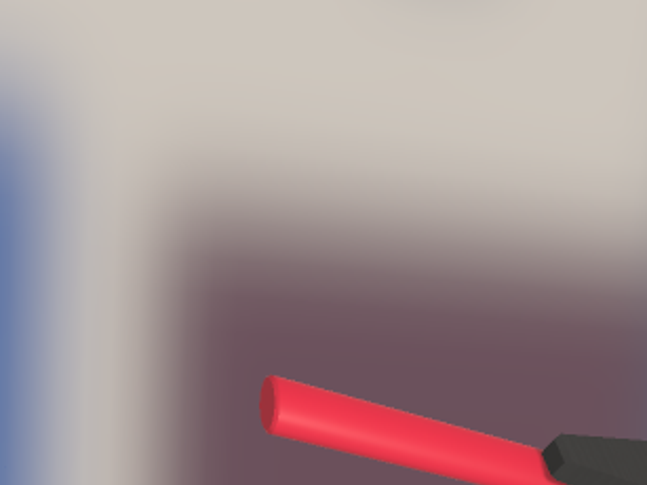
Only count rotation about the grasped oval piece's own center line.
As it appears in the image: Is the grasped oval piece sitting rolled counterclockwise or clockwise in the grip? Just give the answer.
clockwise
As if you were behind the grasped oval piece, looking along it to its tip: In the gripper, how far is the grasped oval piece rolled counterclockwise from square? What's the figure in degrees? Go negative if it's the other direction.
20.5
